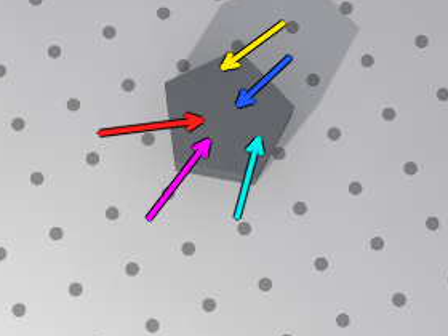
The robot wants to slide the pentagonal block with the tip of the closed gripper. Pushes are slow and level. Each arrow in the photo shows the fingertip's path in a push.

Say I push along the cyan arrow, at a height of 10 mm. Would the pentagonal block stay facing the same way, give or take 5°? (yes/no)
no
